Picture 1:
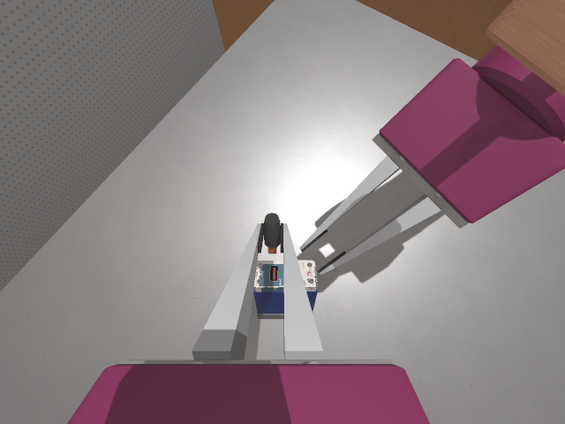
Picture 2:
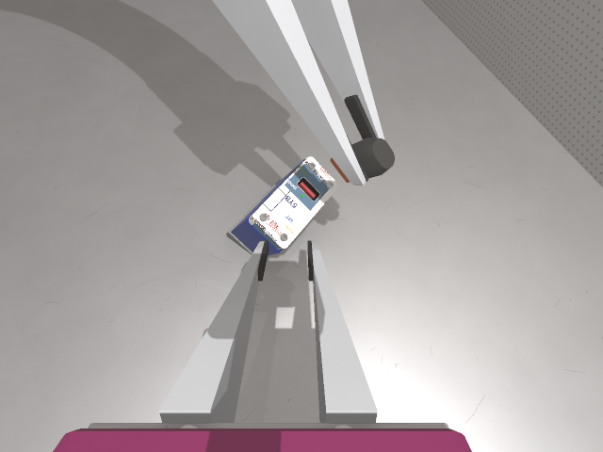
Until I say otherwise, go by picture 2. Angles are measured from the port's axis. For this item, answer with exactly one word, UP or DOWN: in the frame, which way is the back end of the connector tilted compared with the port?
DOWN
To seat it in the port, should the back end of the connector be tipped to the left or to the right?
left
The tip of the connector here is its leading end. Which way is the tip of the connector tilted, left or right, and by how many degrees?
Left, 7 degrees
